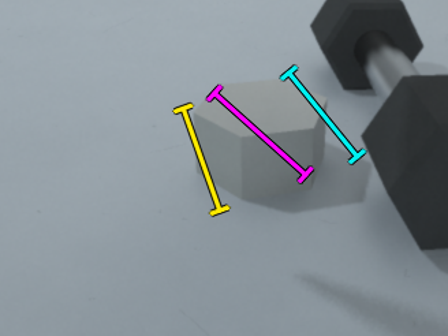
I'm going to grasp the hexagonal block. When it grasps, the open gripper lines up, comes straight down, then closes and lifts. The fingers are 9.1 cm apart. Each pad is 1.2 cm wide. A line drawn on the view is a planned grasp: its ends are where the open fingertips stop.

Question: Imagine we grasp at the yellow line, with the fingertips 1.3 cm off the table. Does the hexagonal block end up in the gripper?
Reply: No.
